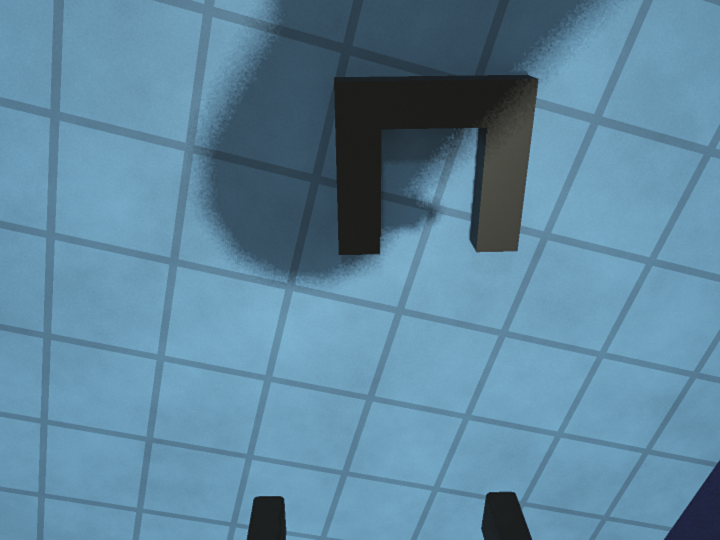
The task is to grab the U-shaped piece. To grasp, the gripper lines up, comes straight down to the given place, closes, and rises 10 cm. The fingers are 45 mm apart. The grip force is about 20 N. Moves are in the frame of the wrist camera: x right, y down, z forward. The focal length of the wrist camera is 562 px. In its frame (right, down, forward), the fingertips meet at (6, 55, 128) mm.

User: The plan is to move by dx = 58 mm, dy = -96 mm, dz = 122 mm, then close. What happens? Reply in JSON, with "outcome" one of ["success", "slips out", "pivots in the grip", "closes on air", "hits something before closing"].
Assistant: {"outcome": "closes on air"}

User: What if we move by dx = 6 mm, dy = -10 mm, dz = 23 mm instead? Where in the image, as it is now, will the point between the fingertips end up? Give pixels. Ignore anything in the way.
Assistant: (404, 438)

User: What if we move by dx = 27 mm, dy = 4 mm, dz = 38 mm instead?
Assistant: (468, 469)

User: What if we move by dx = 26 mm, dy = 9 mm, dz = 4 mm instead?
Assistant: (495, 539)
